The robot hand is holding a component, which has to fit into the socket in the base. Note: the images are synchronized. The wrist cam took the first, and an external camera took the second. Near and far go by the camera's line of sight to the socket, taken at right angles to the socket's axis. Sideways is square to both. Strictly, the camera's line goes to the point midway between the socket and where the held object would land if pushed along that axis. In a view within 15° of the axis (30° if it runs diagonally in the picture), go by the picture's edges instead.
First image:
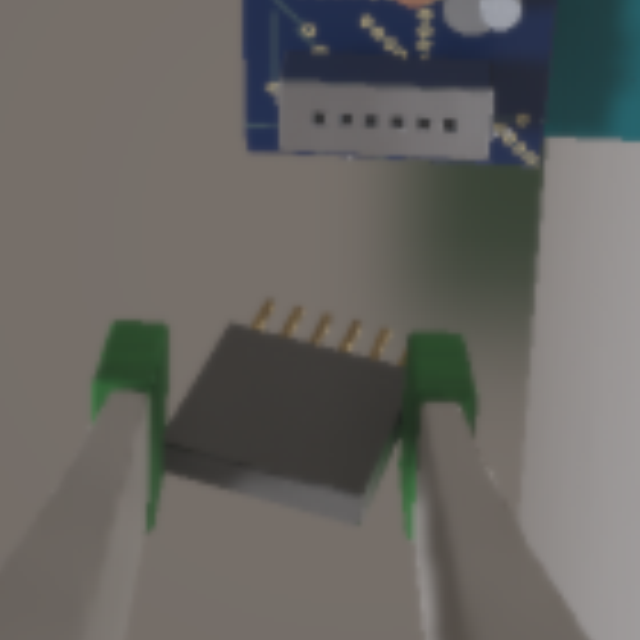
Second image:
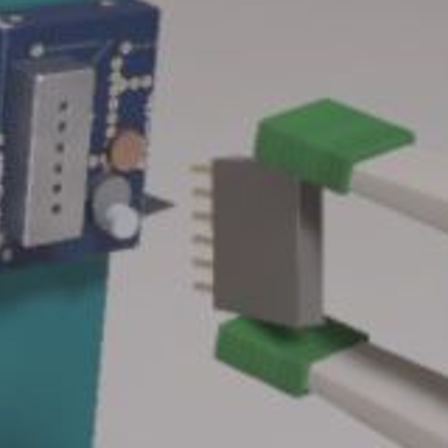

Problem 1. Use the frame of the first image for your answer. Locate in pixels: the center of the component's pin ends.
x=342, y=320
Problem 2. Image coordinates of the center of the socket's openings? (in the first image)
x=384, y=122
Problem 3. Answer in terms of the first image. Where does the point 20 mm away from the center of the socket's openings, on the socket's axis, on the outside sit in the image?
x=376, y=207
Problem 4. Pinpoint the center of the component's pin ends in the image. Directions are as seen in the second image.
x=194, y=227
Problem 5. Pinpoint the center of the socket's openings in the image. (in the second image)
x=60, y=158
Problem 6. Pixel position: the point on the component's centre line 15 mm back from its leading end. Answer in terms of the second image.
x=256, y=238
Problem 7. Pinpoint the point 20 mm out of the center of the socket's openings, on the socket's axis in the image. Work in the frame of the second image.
x=132, y=199
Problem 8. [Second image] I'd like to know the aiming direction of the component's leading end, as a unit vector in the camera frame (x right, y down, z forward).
[-0.47, -0.15, 0.87]
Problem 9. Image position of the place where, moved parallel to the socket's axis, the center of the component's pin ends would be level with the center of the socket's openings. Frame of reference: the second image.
x=49, y=144
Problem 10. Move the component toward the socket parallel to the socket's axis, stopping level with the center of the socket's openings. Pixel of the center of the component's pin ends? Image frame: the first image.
x=363, y=136
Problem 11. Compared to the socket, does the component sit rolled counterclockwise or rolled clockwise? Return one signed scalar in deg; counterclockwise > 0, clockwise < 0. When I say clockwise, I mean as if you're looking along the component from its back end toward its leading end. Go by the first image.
-2
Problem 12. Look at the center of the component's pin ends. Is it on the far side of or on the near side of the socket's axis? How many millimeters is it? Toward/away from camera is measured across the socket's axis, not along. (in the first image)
3 mm to the far side
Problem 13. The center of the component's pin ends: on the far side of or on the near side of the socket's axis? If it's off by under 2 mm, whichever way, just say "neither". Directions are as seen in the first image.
far side
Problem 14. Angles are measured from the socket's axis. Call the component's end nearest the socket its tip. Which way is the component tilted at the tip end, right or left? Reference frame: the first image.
Right
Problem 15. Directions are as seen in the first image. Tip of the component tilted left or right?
Right
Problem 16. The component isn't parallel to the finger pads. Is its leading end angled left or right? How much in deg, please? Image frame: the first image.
18° right
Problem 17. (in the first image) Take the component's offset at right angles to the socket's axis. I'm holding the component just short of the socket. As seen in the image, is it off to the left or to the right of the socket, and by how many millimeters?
To the left, 3 mm
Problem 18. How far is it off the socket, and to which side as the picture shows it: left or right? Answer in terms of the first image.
3 mm to the left
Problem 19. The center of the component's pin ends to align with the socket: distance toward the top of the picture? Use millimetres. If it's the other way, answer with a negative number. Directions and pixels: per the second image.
-1
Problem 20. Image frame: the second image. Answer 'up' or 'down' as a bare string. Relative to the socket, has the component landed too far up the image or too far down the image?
up
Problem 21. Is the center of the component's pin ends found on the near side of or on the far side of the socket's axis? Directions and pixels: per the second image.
near side
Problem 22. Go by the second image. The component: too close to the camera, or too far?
Too close
